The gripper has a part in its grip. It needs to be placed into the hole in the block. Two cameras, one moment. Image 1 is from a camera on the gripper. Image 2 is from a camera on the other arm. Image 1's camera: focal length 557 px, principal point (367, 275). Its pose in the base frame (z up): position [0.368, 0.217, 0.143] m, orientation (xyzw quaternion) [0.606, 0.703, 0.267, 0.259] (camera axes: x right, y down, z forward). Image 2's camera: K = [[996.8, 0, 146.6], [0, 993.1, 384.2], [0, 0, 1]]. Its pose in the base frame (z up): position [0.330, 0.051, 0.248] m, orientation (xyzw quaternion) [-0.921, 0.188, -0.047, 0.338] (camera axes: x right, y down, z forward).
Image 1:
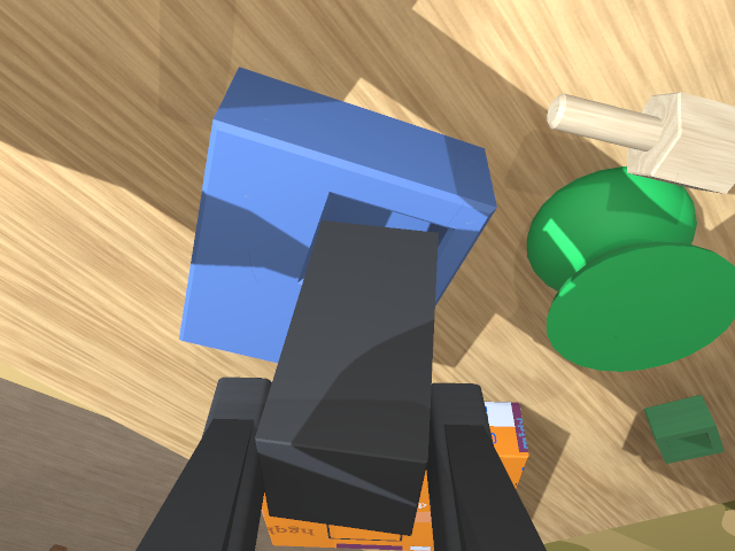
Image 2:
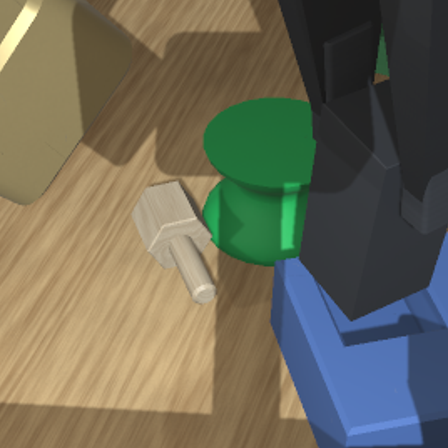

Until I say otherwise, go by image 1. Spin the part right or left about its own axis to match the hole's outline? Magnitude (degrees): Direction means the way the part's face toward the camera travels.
16.4° right

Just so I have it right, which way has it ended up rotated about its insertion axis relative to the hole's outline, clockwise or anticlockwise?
Anticlockwise

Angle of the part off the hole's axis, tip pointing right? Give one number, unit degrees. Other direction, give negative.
4.7

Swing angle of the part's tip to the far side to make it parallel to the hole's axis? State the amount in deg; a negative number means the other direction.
-1.3

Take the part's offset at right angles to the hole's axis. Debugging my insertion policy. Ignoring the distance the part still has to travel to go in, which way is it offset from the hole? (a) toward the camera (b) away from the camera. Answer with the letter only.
a

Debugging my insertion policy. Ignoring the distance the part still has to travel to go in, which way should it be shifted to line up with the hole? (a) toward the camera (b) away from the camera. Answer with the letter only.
b

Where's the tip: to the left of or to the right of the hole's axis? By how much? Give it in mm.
1.4 mm right

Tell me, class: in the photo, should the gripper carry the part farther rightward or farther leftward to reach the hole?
It should carry it farther leftward.
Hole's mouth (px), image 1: (372, 257)
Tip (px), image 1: (376, 269)
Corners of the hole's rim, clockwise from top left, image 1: (333, 197), (449, 231), (405, 308), (302, 281)
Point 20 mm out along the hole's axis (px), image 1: (369, 311)
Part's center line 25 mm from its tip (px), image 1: (364, 345)
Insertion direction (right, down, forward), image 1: [0.04, -0.69, 0.72]
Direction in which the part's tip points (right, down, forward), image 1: [0.12, -0.67, 0.74]
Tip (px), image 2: (362, 273)
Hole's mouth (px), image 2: (379, 297)
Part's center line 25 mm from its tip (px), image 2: (377, 212)
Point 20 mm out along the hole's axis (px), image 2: (389, 248)
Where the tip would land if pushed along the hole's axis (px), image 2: (357, 303)
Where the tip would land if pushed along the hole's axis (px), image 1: (378, 237)
